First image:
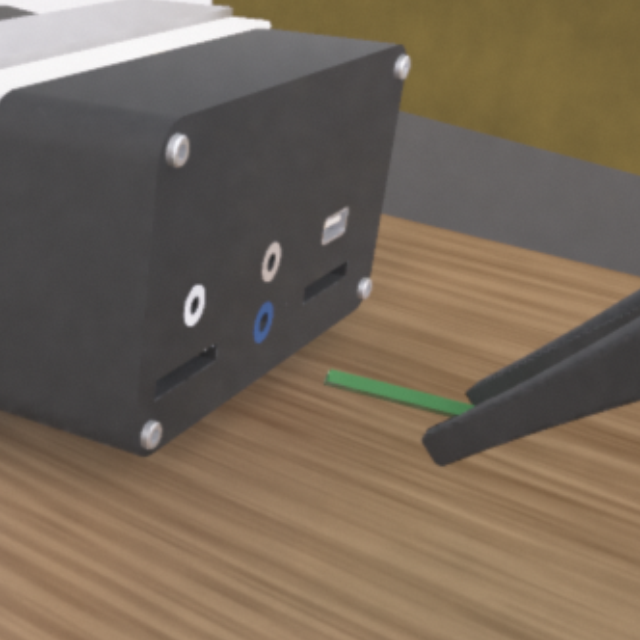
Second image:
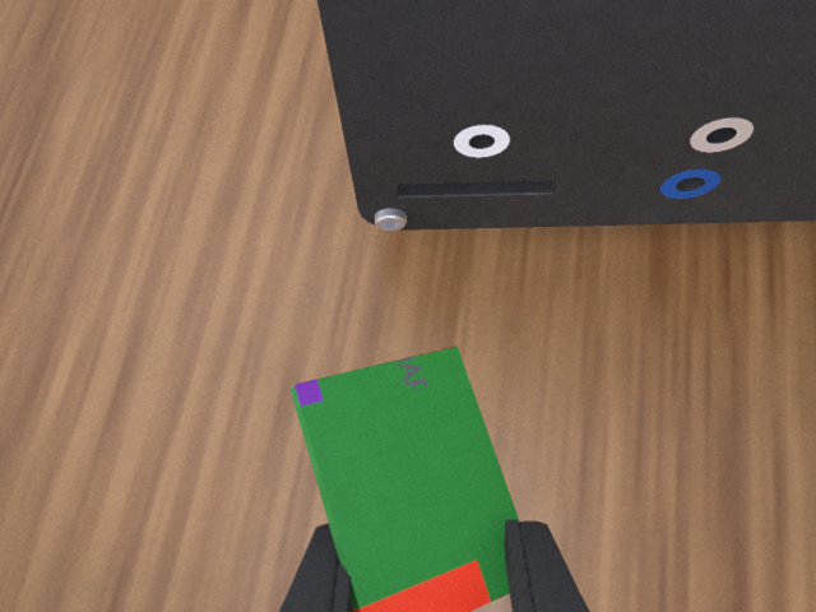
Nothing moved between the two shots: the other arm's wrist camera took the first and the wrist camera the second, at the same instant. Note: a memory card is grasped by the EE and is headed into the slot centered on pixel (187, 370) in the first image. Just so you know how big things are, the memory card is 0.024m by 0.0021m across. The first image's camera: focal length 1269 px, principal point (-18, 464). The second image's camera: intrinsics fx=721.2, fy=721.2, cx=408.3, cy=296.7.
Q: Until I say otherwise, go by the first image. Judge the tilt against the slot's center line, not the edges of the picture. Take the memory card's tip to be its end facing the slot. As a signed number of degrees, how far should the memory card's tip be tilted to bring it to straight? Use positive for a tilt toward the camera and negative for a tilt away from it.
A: -19°

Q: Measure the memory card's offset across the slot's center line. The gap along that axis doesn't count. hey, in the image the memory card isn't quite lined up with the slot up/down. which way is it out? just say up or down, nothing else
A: up

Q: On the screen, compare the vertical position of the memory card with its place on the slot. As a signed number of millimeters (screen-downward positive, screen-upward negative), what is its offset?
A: -5.6 mm

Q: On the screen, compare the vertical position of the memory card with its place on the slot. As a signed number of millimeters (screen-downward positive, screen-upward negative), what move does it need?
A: +5.6 mm

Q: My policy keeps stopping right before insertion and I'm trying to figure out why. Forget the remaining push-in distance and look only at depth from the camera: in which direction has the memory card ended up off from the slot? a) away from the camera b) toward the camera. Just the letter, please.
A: b
